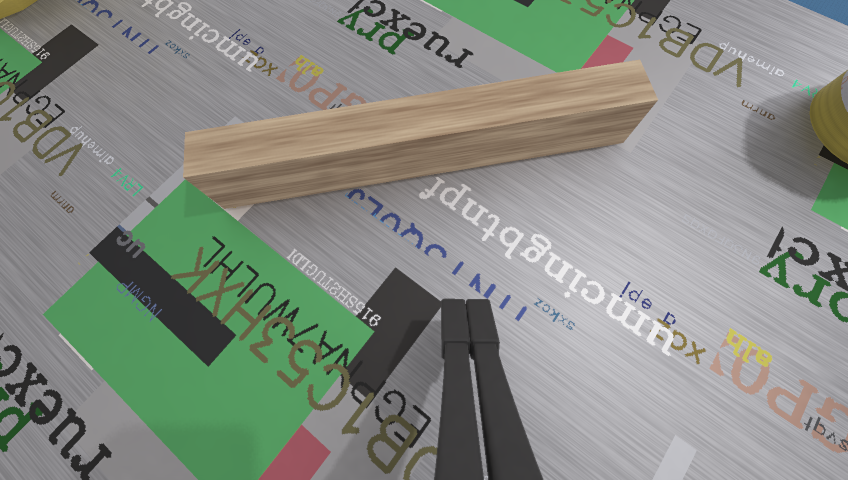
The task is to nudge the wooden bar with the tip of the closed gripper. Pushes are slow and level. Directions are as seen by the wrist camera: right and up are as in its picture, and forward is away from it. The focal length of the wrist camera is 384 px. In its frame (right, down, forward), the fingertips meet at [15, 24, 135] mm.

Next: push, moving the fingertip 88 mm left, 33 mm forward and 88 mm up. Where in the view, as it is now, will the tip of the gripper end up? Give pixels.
[257, 94]

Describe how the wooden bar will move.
It slides, and turns clockwise by about 20° (seen from above).
